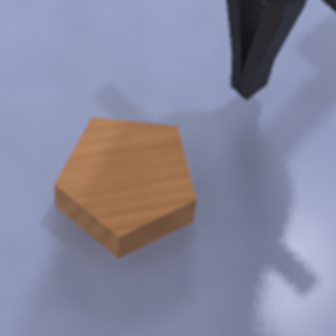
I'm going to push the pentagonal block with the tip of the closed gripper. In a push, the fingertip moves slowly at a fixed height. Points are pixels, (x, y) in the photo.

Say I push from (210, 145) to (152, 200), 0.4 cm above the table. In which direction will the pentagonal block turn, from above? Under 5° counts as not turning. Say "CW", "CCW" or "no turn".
CW
